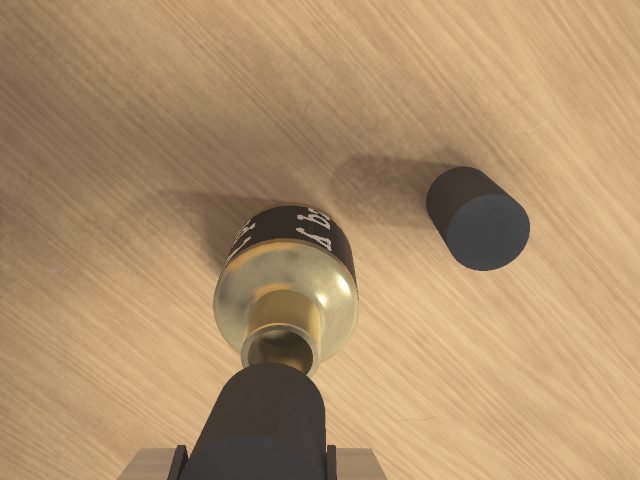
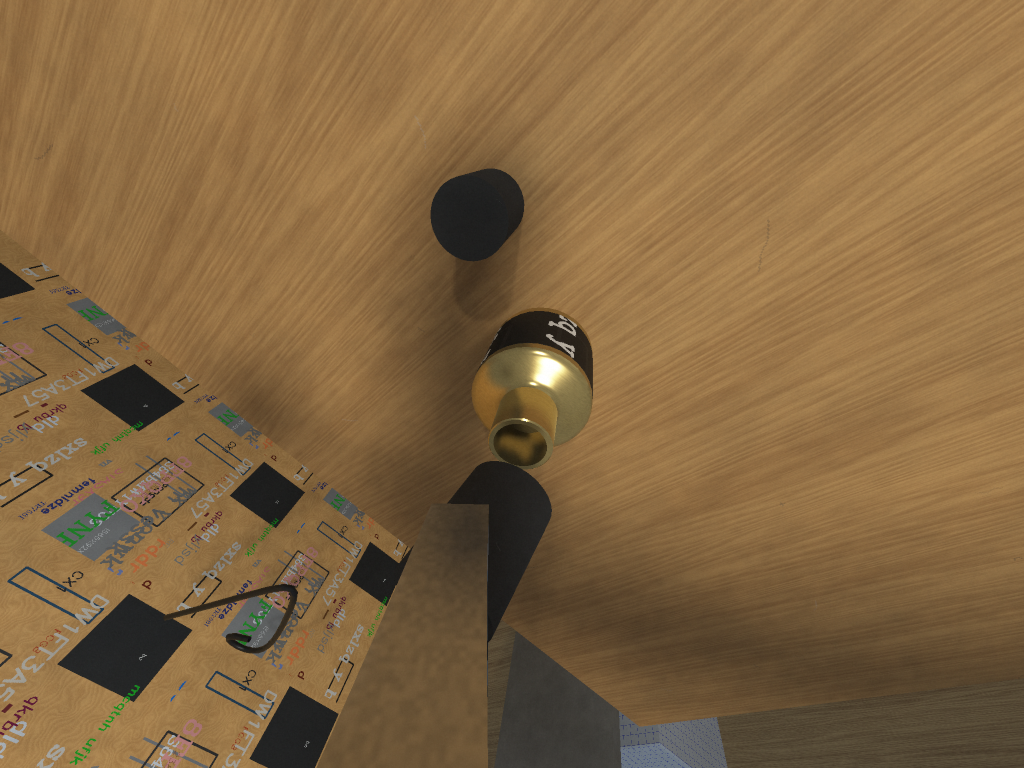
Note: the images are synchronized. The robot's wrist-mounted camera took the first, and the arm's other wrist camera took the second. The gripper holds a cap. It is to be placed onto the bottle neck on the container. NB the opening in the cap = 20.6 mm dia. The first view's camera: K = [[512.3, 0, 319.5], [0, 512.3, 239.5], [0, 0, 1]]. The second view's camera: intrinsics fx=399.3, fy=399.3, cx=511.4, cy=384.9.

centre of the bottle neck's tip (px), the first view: [280, 358]
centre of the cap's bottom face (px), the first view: [270, 414]
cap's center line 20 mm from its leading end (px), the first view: [259, 467]
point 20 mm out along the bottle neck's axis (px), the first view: [273, 414]
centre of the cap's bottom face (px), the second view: [509, 496]
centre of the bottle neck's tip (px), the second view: [519, 445]
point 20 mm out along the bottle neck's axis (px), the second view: [507, 495]
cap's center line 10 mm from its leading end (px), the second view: [491, 525]
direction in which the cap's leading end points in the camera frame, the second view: [0.43, -0.47, 0.77]
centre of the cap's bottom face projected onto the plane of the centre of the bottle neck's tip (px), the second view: [521, 447]
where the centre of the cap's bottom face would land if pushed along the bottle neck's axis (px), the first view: [277, 359]

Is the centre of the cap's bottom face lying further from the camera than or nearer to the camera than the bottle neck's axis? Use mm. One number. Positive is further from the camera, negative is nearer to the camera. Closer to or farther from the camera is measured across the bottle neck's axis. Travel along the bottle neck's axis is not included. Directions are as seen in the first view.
+0.6

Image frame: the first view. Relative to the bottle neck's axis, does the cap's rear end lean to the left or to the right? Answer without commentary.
left

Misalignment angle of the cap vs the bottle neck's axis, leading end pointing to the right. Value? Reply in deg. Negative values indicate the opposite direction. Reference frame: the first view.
+2

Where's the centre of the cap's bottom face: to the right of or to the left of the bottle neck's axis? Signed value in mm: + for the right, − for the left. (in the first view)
-0.6

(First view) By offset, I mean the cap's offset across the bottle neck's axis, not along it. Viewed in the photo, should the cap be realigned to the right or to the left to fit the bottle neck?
Right

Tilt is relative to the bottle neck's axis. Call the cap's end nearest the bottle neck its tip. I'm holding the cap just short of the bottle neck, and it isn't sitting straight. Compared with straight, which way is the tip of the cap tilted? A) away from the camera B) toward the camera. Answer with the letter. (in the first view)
A

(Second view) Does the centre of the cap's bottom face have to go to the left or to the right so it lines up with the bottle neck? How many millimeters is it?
left, 0.6 mm
